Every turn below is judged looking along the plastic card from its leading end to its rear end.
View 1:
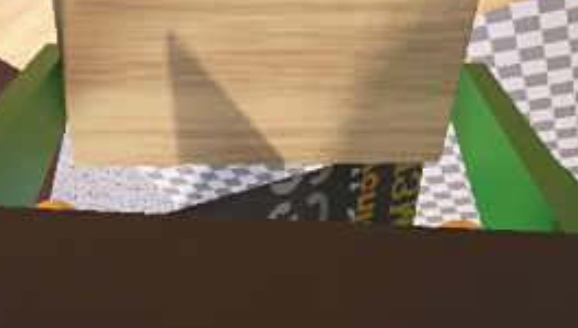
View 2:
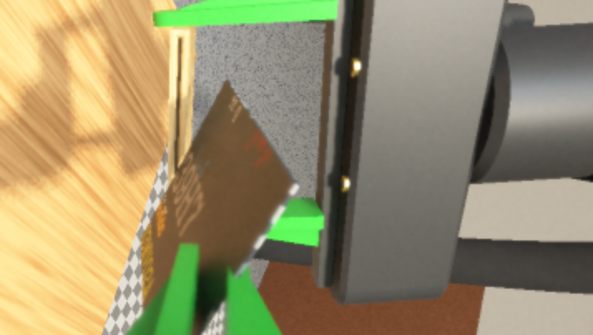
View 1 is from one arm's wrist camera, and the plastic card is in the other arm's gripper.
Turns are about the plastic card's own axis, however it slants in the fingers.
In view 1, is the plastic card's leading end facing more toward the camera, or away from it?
Toward

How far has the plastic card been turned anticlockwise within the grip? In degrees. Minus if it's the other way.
26

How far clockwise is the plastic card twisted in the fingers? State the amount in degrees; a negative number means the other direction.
-26
